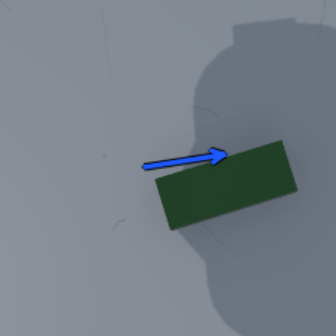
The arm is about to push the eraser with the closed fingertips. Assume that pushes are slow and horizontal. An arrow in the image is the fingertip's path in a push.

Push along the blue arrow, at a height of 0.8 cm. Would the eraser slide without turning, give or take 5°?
Yes.
